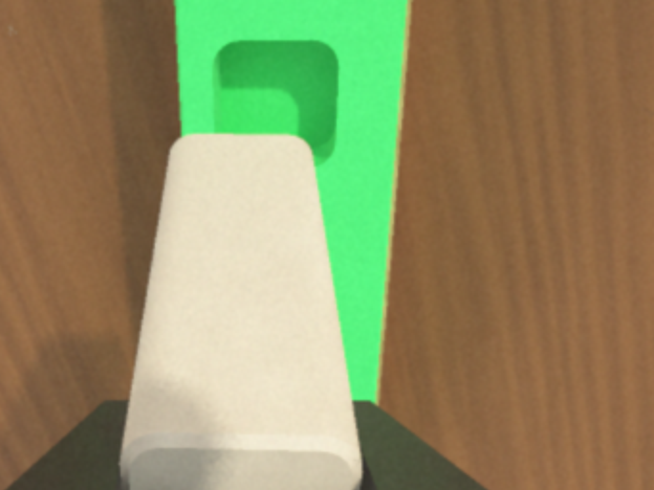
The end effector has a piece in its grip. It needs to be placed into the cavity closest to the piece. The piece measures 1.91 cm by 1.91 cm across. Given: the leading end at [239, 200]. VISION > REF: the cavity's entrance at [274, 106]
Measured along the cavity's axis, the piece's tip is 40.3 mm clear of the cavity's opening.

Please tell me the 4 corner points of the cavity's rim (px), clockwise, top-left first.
[211, 40], [340, 39], [334, 167], [215, 167]
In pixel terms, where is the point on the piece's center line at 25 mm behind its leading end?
[239, 290]
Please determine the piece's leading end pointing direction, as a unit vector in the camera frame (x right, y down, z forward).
[0.03, -0.61, 0.79]
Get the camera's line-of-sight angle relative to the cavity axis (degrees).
15
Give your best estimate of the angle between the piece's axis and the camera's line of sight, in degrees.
24
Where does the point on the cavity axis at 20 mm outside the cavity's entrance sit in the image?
[266, 141]
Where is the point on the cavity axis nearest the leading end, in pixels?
[255, 186]
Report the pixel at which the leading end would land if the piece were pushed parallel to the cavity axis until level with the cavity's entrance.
[261, 118]
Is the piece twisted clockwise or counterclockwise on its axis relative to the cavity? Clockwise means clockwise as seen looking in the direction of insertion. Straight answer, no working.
Clockwise
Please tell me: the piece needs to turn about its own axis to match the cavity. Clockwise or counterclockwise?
Counterclockwise
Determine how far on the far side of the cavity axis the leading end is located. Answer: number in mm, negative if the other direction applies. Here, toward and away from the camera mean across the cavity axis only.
2.5
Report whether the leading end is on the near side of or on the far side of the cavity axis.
Far side
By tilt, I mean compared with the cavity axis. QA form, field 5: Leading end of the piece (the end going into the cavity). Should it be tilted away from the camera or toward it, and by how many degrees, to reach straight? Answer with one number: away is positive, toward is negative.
2°
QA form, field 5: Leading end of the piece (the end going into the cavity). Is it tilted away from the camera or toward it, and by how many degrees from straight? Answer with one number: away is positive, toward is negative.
-2°
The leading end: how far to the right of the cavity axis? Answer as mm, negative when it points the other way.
-1.7
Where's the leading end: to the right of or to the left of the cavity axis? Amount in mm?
1.7 mm left
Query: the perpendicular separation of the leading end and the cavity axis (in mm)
3.1
